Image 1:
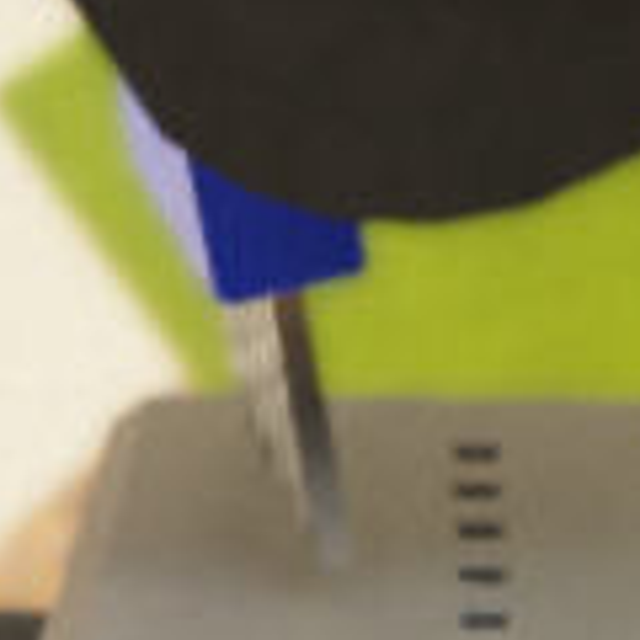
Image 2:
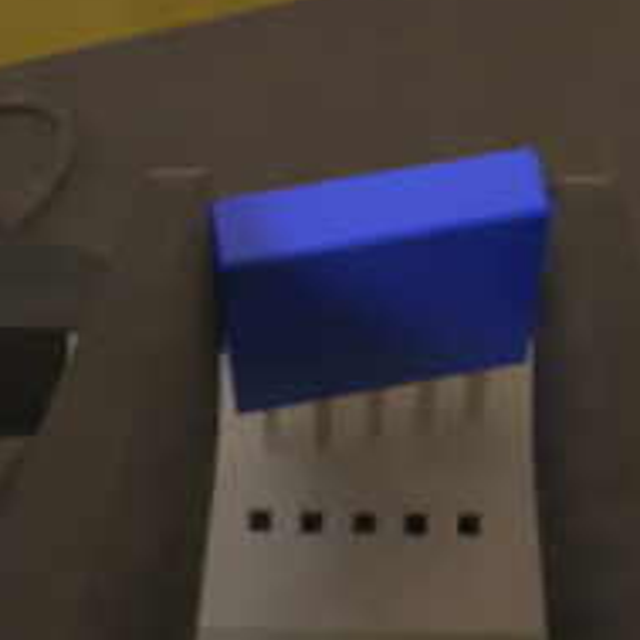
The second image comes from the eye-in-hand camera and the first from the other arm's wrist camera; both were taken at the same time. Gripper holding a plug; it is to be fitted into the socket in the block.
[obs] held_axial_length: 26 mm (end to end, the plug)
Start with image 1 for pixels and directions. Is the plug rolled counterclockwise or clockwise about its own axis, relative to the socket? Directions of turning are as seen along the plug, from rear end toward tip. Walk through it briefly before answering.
Across its tip, its midline runs from (280, 491) to (310, 483)
Matched to the socket, that would run from (280, 489) to (311, 485)
So it's rolled about 13° counterclockwise
=> counterclockwise

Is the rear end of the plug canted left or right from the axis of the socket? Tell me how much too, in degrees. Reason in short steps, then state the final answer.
Tip at (295, 487)
10 mm back along its center line: (237, 191)
If it were straight, that would be at (294, 188)
The difference has a component of 57.3 px left
At about 31.89 px/mm, that's 57.3 / 31.89 = 1.8 mm
Its rear end leans asin(1.8 / 10) = 10° that way, so its tip points right
=> left, 10°

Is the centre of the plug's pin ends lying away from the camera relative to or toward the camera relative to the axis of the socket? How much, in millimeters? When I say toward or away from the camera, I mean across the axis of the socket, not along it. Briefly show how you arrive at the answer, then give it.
Image 1: tip at (295, 487), socket at (479, 528)
Image 2: tip at (372, 429), socket at (363, 522)
Let g be the gap along the axis, d the offset away from image 1's camera, and s the offset to the right in image 1
s ≈ -6.1 mm
In image 1 it looks 1.2 mm out along the axis: 0.92 g + 0.39 d + 0.02 s = 1.2
In image 2 it looks 0.6 mm across the axis (right is positive): 1.0 d - 0.02 s = 0.6
Solving: g = 1.2 mm, d = 0.5 mm
=> away, 0.5 mm

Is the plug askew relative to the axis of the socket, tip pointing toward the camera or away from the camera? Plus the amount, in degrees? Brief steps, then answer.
If it were straight, the plug would be seen about 68° from end-on
It's seen about 69° from end-on
Its rear end leans 69 - 68 = 1° away from the camera, so its tip points toward the camera
=> toward, 1°

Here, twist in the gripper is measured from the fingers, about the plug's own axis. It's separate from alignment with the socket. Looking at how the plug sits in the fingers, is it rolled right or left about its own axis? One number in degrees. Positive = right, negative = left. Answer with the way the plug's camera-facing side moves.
13
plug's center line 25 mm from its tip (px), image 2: (379, 214)
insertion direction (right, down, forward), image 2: [0.00, 0.37, 0.93]
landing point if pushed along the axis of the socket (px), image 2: (372, 434)
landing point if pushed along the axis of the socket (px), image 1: (295, 518)
